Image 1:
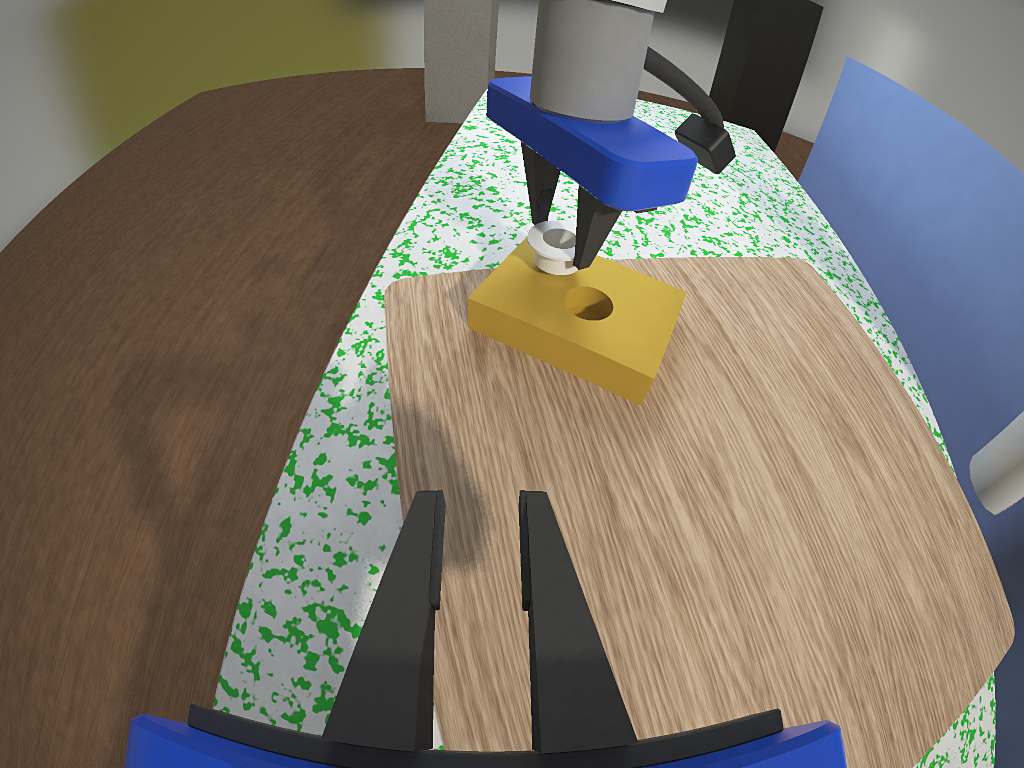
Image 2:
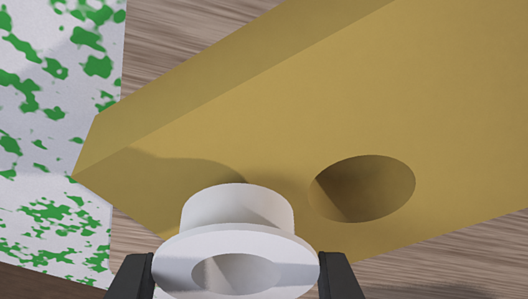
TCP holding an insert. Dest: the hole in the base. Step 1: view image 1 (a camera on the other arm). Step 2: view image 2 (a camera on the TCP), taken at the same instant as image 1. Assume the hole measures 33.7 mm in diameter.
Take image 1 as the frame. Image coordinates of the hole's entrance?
(588, 302)

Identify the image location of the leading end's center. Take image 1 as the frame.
(557, 260)

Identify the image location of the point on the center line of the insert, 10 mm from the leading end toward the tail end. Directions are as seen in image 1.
(559, 248)

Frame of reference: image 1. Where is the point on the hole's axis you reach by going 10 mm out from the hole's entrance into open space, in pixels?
(591, 291)

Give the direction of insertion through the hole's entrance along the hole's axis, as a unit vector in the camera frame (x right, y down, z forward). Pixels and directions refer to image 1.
[-0.07, 0.60, 0.79]

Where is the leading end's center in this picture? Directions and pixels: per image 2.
(237, 218)

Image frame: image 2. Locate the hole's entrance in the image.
(361, 192)

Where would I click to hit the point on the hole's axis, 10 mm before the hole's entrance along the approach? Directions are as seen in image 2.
(367, 218)

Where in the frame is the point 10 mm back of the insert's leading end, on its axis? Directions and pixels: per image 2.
(237, 247)

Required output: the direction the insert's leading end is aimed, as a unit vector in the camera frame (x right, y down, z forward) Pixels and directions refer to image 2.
[-0.02, -0.73, 0.69]

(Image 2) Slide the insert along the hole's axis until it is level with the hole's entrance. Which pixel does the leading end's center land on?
(238, 195)

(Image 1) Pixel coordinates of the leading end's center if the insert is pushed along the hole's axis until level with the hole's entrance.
(556, 269)

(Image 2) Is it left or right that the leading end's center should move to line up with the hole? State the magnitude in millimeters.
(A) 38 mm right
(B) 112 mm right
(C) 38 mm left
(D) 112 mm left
A

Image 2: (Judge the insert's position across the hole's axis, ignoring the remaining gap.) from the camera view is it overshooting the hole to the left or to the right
to the left

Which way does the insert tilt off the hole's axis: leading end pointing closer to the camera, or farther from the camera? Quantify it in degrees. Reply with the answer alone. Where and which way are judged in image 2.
1° closer
